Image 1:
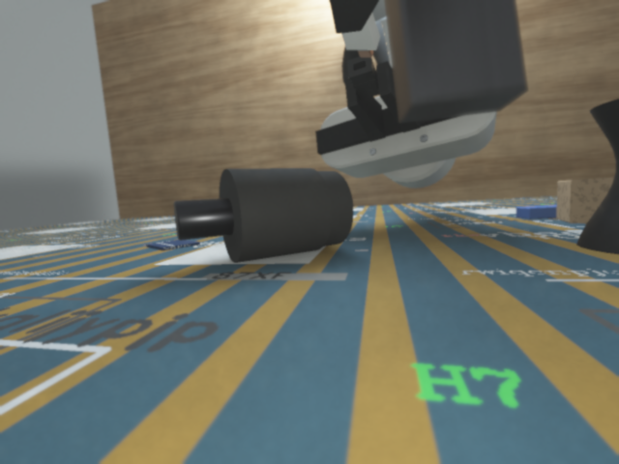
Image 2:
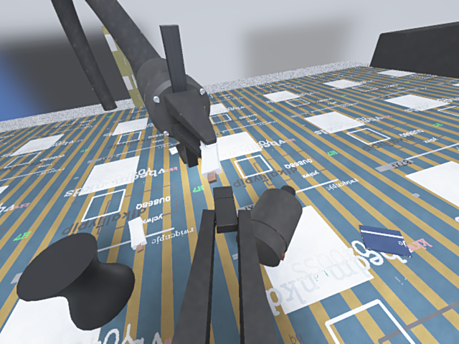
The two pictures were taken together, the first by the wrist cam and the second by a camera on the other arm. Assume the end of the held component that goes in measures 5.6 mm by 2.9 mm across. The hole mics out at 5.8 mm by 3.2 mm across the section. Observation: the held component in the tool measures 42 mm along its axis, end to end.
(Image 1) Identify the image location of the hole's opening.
(359, 65)
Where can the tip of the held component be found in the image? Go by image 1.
(366, 54)
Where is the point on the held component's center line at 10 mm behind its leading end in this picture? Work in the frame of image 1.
(361, 37)
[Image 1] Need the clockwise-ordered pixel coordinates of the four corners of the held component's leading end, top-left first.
(361, 50), (374, 51), (372, 57), (359, 57)
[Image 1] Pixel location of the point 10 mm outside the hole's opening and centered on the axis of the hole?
(354, 52)
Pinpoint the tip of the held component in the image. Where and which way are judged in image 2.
(212, 181)
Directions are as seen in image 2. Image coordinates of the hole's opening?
(222, 191)
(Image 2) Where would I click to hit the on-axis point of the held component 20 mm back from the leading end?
(210, 158)
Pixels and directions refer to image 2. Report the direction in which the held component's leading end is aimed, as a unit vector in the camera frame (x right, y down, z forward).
[0.13, 0.77, -0.62]
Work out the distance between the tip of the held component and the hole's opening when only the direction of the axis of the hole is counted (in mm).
10.3
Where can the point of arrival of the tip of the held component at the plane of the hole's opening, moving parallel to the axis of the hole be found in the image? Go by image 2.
(213, 194)
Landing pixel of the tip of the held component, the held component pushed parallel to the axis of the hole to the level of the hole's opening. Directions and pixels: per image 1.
(371, 67)
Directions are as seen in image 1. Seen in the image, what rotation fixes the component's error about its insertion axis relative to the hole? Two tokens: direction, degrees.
anticlockwise 22
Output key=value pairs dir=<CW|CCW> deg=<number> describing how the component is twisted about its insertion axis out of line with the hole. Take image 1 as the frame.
dir=CW deg=22
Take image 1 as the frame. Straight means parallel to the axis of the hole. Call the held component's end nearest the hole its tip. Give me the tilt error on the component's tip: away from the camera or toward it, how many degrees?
Toward the camera, 5°
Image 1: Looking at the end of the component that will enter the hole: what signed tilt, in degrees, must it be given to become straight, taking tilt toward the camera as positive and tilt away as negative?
-5°
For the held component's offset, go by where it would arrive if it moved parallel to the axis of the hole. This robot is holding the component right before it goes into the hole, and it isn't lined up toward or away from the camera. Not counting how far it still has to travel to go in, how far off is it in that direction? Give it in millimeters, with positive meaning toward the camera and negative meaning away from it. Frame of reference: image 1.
+3.8 mm
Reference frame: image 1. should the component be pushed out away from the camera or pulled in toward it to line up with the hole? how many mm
pushed out away from the camera, 3.8 mm
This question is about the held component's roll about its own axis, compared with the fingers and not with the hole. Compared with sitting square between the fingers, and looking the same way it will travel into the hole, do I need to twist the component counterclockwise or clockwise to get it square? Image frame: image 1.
counterclockwise
